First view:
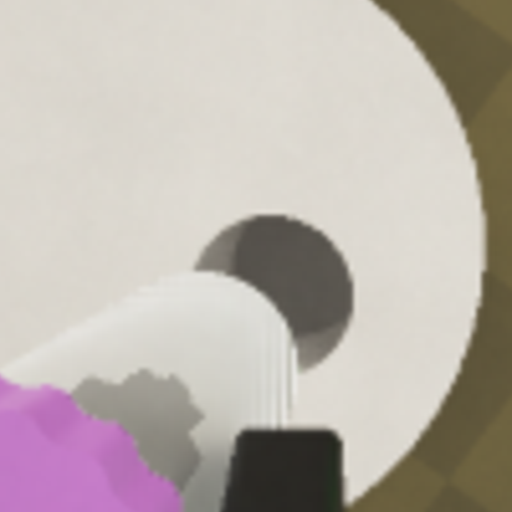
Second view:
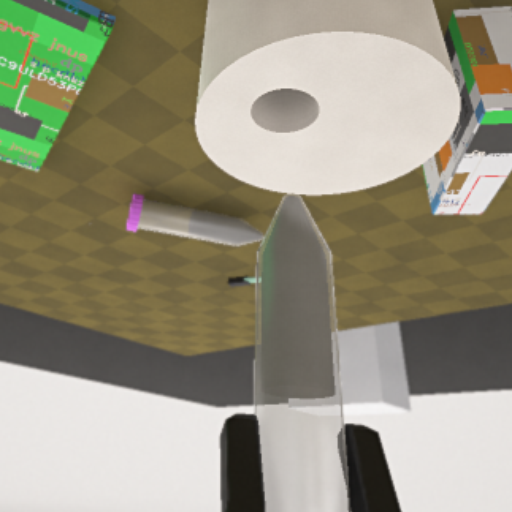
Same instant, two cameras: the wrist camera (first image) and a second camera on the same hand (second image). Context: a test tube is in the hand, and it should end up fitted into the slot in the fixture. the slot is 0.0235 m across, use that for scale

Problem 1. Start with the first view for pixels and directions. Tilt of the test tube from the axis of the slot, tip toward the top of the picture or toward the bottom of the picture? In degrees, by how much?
0 deg
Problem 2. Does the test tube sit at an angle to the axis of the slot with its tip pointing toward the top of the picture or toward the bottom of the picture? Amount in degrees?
0 deg
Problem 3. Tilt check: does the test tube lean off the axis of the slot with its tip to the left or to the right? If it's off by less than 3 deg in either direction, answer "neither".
neither
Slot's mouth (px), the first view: (270, 297)
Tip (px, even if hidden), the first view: (225, 343)
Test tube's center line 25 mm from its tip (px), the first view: (188, 381)
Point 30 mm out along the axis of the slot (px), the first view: (241, 327)
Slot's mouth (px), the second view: (284, 111)
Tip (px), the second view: (292, 197)
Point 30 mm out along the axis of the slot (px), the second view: (286, 185)
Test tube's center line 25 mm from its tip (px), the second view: (294, 275)
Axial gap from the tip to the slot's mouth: 34.7 mm
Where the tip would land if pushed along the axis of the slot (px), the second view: (289, 110)
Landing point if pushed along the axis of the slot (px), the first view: (261, 306)
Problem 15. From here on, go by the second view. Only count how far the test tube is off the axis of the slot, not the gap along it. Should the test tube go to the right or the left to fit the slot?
It should go to the left.
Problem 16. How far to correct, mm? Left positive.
1.6 mm
